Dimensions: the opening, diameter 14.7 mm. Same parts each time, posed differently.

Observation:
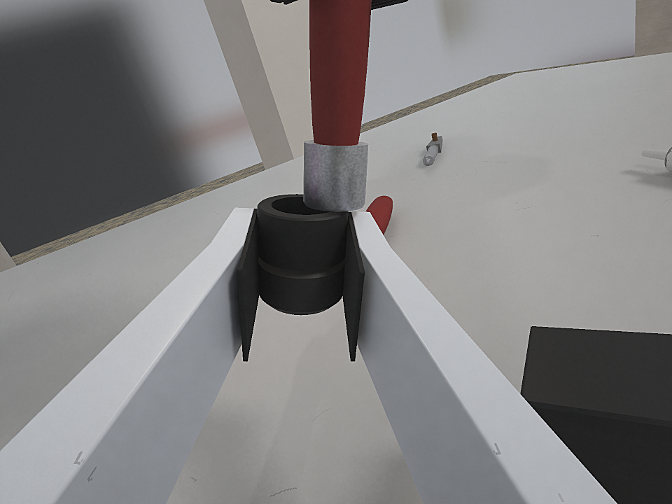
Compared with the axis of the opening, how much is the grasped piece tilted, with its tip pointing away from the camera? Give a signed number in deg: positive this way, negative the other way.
-3

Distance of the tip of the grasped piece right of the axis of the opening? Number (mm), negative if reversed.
7
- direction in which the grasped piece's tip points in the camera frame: [-0.04, 0.94, 0.34]

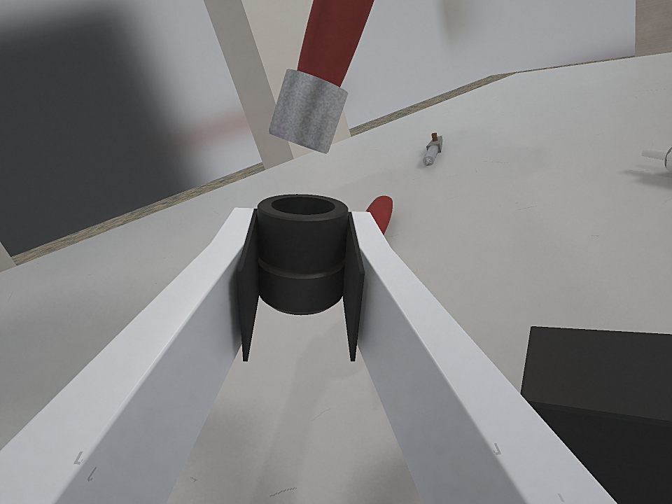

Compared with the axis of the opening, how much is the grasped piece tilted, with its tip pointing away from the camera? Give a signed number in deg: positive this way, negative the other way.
-7

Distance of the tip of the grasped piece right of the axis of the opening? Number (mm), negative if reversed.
-1
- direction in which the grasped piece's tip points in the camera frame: [-0.33, 0.91, 0.23]

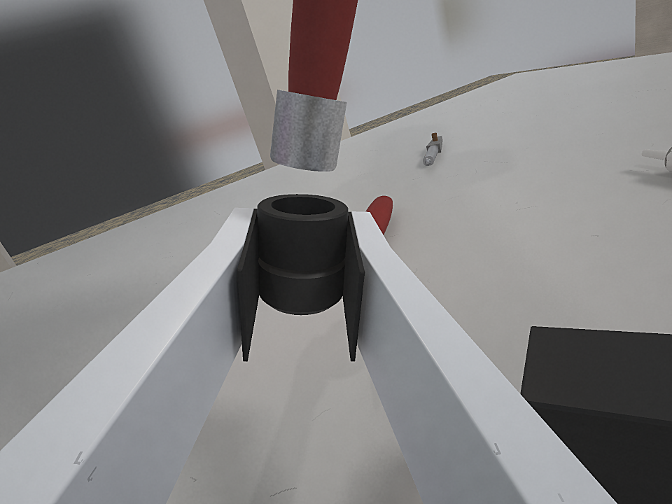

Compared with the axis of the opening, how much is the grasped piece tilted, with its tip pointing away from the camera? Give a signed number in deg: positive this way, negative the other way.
-2

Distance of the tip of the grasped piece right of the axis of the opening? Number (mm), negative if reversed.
0
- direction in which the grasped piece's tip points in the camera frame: [-0.17, 0.92, 0.34]
